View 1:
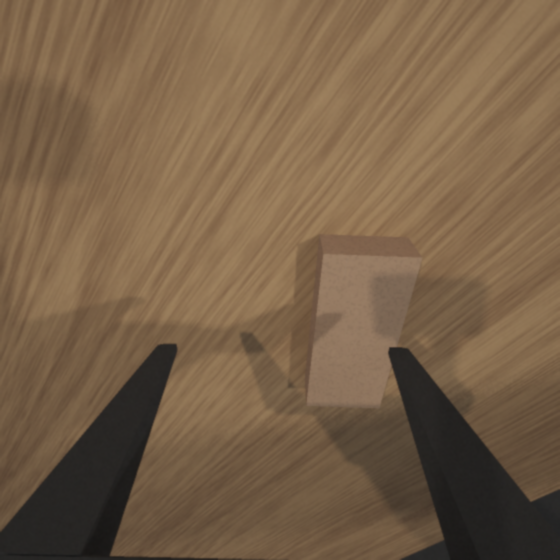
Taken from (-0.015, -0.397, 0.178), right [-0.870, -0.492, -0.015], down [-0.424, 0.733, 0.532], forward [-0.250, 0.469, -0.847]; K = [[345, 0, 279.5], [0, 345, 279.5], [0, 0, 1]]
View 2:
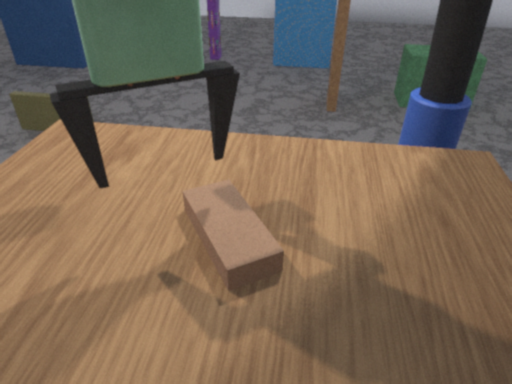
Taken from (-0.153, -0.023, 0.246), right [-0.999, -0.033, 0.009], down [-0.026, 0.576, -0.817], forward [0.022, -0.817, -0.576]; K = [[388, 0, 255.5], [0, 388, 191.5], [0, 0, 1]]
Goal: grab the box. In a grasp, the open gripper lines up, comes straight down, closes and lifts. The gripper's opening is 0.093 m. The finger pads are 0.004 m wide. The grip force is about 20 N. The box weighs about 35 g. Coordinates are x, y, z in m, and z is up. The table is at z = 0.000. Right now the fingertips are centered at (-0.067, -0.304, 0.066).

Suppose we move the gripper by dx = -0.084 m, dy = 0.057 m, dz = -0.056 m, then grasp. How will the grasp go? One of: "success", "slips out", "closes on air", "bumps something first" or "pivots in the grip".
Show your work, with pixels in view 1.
Open fingertips: (280, 387) and (410, 389)
Their height above the table: 0.010 m
Way in: clear.
The fingers overlap it by 0.014 m from their tips.
Width at the pads: 0.049 m
Once gripped, the pads press on it head-on.
Weight: about 35 g
Center of mass: (352, 329), 0.057 m horizontally from the middle of where it's gripped
The pads can hold that.
Answer: success
